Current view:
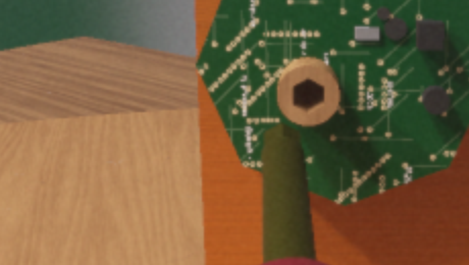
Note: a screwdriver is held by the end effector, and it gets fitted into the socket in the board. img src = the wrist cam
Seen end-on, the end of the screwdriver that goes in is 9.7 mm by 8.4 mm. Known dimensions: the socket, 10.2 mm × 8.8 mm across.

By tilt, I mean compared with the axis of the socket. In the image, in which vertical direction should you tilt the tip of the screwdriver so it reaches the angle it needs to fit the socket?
Down
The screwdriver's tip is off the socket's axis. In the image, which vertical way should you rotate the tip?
Down
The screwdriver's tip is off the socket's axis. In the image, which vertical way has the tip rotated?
Up
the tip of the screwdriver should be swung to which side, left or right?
right
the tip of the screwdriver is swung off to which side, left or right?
left
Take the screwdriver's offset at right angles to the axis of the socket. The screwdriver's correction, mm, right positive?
6 mm
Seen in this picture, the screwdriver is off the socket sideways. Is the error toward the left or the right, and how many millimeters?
Toward the left, 6 mm
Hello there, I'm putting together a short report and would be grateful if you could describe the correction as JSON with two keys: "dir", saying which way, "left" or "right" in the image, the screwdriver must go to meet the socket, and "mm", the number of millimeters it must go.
{"dir": "right", "mm": 6}
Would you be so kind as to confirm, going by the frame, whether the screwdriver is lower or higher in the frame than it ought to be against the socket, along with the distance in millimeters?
Lower, 2 mm
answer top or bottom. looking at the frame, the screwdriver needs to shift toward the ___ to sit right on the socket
top
